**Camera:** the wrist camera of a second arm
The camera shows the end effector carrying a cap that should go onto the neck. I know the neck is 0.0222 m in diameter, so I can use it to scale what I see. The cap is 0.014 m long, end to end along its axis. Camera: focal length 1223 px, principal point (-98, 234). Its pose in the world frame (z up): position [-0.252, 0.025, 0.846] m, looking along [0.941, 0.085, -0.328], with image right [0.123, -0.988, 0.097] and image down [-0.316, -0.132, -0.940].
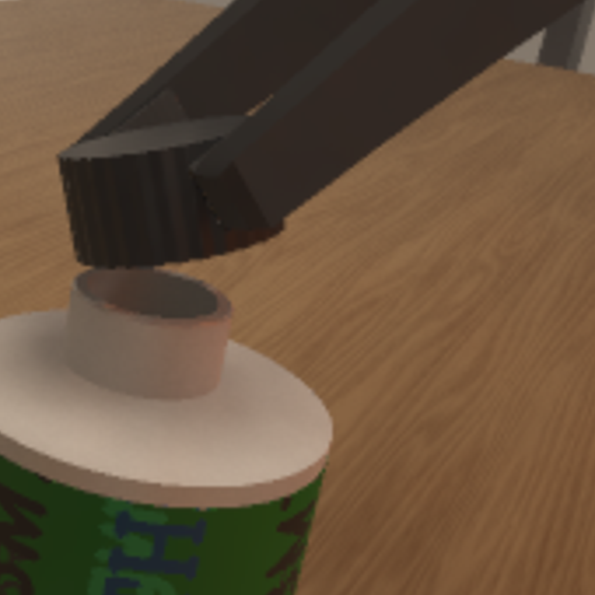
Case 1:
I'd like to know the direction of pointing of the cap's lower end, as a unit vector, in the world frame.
[-0.14, -0.31, -0.94]

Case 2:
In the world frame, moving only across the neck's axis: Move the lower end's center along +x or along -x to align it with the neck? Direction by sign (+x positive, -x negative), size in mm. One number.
3.2

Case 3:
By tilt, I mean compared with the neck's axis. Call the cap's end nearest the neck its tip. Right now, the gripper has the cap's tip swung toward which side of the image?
Right

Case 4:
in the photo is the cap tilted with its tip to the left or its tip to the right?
right

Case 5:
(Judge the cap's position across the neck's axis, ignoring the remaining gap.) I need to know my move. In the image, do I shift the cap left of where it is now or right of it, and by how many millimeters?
Left of it, 2.1 mm

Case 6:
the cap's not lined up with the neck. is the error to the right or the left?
to the right
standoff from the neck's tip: 8.8 mm

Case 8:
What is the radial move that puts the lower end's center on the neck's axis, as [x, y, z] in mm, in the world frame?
[3.2, 1.7, 0.0]
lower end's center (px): (178, 241)
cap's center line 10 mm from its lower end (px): (166, 167)
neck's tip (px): (152, 292)
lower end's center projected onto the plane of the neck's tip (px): (167, 302)

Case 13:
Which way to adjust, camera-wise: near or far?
Far.

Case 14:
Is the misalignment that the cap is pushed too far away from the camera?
No

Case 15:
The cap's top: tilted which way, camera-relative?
Away from the camera.

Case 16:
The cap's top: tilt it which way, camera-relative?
Toward the camera.
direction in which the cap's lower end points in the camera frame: [0.20, 0.97, 0.15]
